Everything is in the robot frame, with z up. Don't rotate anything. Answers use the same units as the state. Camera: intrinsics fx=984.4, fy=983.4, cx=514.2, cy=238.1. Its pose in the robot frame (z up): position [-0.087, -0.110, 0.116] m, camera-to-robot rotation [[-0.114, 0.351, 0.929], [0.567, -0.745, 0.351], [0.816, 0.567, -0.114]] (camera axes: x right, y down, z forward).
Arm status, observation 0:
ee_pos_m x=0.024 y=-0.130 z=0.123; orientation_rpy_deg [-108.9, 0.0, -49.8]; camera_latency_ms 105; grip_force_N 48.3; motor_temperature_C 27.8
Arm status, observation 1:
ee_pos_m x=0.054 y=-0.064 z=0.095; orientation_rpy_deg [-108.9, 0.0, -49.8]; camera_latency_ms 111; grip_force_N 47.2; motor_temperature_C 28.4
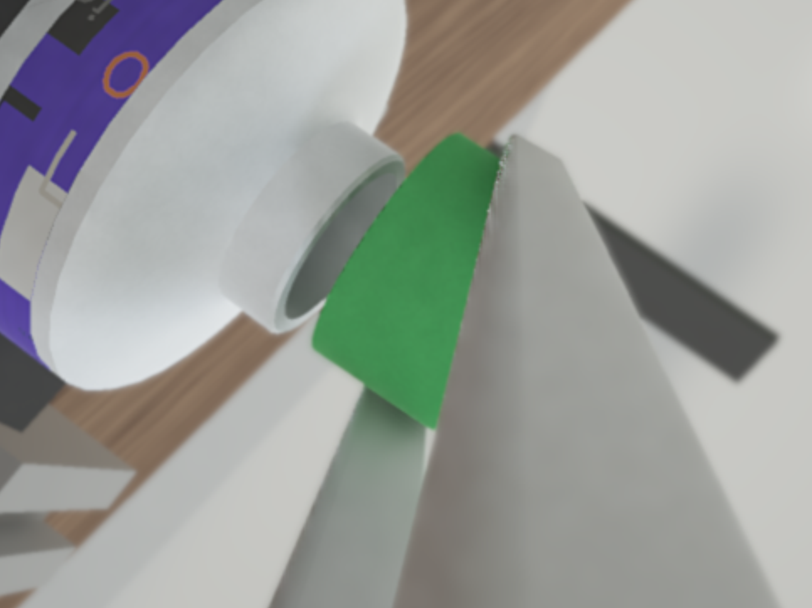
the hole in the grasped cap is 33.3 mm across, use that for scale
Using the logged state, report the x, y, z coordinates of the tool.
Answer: x=0.054 y=-0.064 z=0.095
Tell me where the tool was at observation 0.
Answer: x=0.024 y=-0.130 z=0.123
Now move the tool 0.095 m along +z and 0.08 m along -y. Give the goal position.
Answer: x=0.054 y=-0.144 z=0.190
